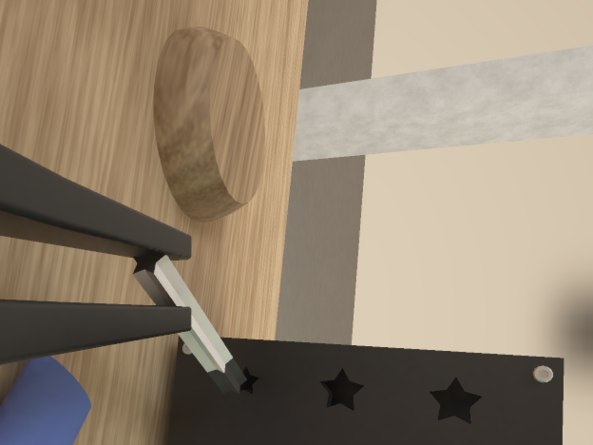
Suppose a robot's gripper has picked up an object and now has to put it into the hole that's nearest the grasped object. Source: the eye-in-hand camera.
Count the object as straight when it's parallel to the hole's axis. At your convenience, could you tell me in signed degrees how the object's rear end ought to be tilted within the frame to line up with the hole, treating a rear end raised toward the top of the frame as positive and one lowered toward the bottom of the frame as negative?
-23°
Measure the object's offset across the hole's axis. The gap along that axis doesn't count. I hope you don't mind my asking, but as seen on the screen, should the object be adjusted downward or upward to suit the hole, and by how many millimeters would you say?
Upward, 1 mm
